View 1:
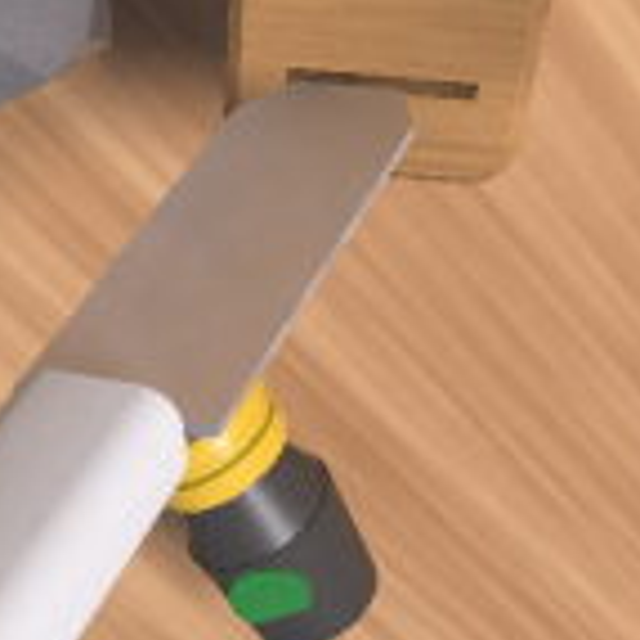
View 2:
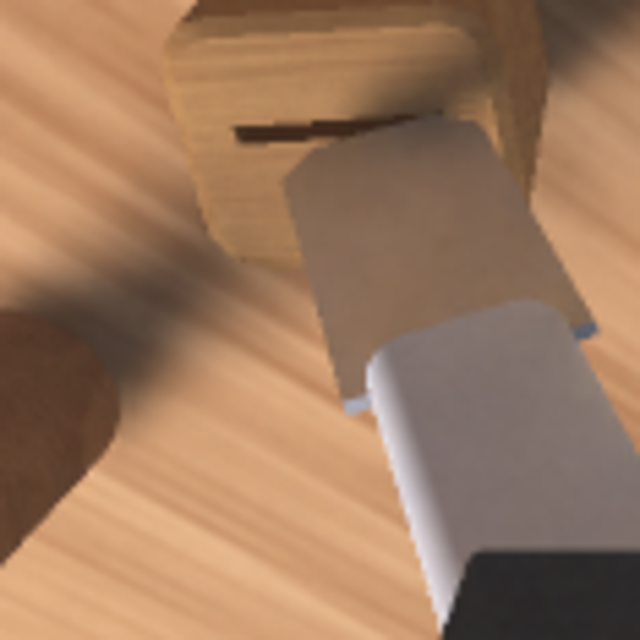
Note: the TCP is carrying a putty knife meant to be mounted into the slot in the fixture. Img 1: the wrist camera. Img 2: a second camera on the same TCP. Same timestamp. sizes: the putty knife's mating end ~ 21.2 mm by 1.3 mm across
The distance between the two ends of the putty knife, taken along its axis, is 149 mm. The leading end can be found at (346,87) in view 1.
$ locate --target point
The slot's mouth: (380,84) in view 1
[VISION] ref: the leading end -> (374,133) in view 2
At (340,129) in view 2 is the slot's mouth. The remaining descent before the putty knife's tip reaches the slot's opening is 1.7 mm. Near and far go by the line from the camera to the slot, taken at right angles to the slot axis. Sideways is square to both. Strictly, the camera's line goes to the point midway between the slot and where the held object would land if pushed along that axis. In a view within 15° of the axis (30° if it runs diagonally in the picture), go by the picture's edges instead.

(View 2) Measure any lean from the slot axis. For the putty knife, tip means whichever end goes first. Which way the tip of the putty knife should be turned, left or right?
It should be turned to the right.
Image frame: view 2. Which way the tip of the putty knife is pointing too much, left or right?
It points too much to the left.
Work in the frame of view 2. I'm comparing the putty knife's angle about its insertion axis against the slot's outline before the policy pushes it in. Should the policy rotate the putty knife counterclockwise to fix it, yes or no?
No.
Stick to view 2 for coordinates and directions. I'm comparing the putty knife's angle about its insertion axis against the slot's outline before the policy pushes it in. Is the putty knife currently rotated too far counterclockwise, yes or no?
Yes.
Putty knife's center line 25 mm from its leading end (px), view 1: (266,200)
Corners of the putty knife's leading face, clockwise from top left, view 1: (293,80), (401,89), (401,94), (293,86)
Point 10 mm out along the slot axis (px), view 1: (373,130)
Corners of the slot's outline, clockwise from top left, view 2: (232,127), (442,112), (446,131), (238,145)
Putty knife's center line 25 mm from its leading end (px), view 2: (407,210)
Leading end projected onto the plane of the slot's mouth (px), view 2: (376,128)
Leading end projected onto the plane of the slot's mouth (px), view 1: (348,80)
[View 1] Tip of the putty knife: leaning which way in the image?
Right
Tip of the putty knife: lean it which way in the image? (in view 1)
Left
